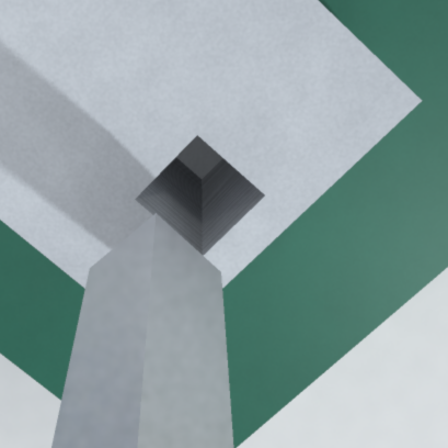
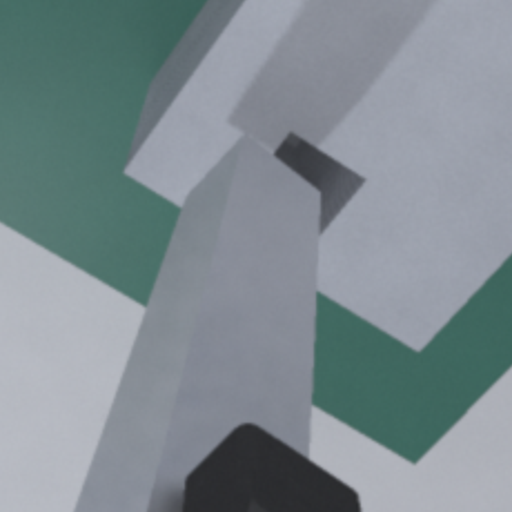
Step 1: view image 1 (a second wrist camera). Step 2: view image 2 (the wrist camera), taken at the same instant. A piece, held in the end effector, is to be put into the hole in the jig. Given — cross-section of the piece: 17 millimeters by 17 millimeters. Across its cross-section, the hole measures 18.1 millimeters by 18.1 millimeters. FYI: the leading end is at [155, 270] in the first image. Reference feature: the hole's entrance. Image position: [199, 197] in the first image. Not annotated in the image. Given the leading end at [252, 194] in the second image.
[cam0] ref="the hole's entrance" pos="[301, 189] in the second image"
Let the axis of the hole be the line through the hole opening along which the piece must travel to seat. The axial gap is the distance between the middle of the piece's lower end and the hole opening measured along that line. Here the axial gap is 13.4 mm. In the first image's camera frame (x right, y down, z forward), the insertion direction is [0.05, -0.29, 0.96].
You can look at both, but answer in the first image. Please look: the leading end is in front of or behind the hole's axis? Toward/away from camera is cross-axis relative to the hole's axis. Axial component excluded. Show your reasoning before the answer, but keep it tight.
The first image: leading end at [155, 270], hole at [199, 197]
The second image: leading end at [252, 194], hole at [301, 189]
Let g be the gap along the axis, d the offset away from the first image's camera, and s the offset to the right in the first image
s ≈ -7.4 mm
In the first image it looks 13.2 mm out along the axis: 0.38 g + 0.92 d + 0.06 s = 13.2
In the second image it looks -0.4 mm out along the axis: 0.5 g - 0.08 d + 0.86 s = -0.4
Solving: g = 13.4 mm, d = 9.3 mm
So: behind
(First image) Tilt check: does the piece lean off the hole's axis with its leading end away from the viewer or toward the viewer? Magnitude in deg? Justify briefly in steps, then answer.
If it were straight, the piece would be seen about 28° from end-on
It's seen about 36° from end-on
Its rear end leans 36 - 28 = 8° away from the viewer, so its leading end points toward the viewer
So: toward, 8°
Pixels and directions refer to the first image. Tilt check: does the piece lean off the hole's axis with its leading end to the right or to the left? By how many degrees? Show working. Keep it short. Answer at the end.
Leading end at [155, 270]
30 mm back along its center line: [146, 393]
If it were straight, that would be at [142, 371]
The difference has a component of 5.3 px to the right
At about 7.01 px/mm, that's 5.3 / 7.01 = 0.8 mm
Its rear end leans asin(0.8 / 30) = 2° that way, so its leading end points to the left
So: left, 2°
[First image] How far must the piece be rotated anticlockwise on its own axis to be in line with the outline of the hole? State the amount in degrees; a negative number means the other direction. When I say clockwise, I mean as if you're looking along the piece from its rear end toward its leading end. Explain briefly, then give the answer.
Across its leading end, its midline runs from [122, 241] to [187, 298]
Matched to the hole, that would run from [119, 243] to [189, 296]
So it's rolled about 4° clockwise
So: 4
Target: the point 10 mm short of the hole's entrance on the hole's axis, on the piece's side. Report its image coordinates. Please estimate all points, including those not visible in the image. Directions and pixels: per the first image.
[199, 218]
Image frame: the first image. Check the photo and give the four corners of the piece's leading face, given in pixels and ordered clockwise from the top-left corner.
[89, 268], [155, 213], [221, 272], [154, 322]
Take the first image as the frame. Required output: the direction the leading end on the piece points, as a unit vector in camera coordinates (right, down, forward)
[0.03, -0.41, 0.91]
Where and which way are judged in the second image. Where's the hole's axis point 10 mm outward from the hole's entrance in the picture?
[306, 217]
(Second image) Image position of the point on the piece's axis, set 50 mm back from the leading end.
[204, 430]
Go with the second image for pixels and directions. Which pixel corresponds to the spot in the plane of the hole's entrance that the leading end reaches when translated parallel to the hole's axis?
[251, 158]
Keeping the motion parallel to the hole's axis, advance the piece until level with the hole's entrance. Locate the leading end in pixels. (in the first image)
[159, 238]
